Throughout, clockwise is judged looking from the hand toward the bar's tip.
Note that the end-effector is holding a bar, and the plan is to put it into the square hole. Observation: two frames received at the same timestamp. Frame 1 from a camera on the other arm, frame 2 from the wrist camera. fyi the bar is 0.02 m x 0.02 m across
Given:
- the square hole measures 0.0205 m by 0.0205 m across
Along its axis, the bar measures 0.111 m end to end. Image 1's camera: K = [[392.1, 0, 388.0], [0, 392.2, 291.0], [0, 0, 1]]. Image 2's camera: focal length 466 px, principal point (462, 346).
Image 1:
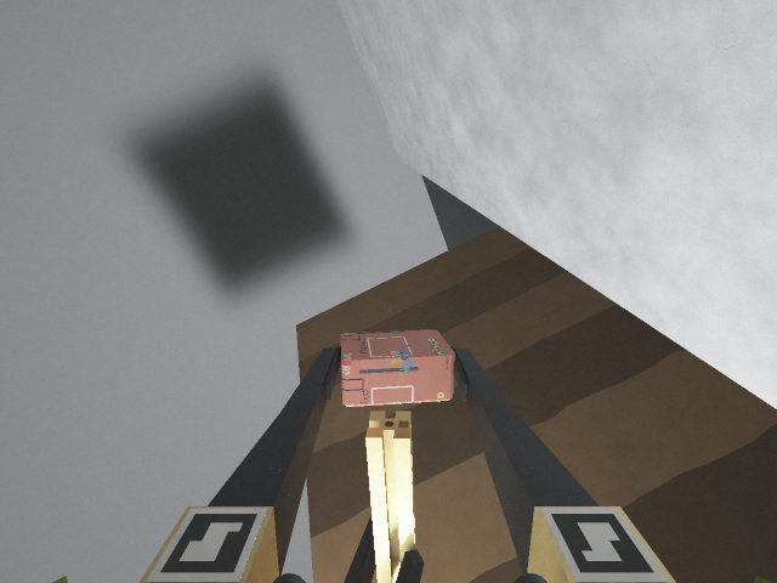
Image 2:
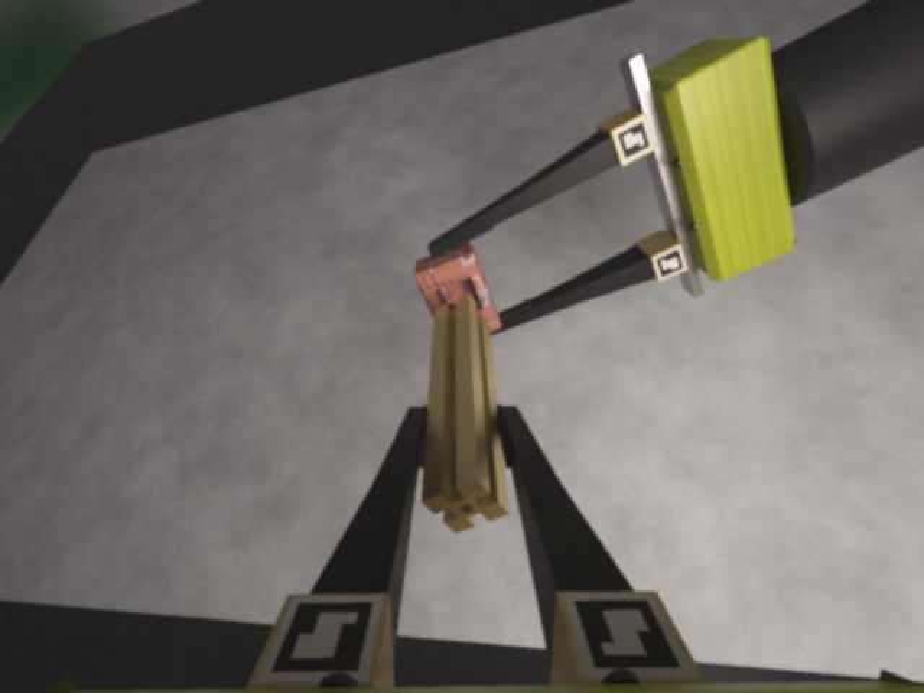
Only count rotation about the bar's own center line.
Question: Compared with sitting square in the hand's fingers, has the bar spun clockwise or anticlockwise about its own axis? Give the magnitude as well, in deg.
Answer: 31.9° anticlockwise
